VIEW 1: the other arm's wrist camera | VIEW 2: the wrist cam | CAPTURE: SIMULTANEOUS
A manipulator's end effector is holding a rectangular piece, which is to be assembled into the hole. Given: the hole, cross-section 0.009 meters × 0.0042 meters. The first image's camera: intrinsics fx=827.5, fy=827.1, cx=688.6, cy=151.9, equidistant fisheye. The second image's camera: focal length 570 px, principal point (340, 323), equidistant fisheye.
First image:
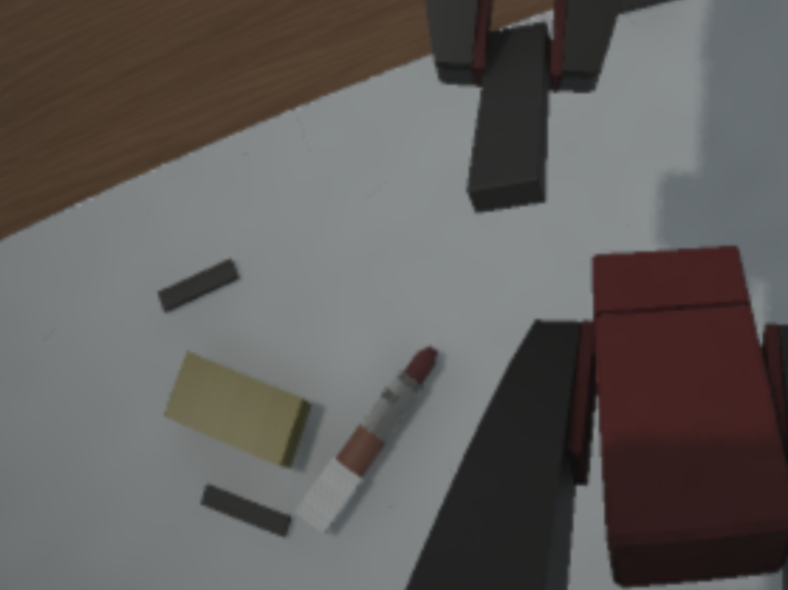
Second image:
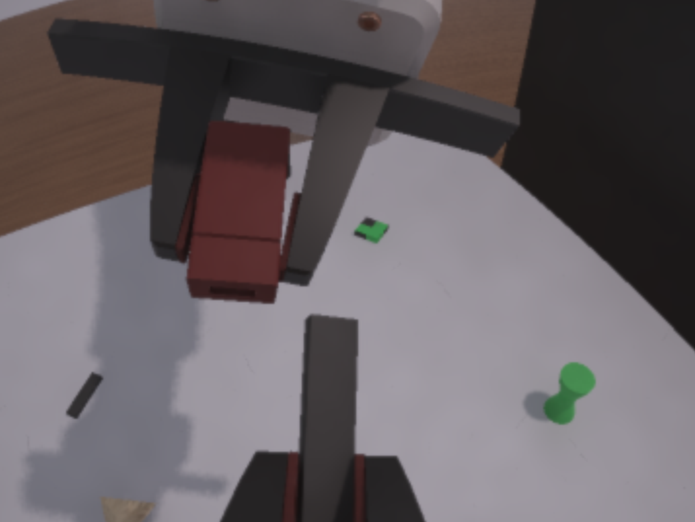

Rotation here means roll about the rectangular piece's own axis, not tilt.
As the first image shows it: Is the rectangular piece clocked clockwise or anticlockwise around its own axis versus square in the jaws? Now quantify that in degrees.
anticlockwise, 16°
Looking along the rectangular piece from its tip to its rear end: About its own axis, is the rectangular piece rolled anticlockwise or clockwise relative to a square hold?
anticlockwise
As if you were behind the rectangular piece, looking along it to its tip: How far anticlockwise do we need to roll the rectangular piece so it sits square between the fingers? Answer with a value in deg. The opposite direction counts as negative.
16
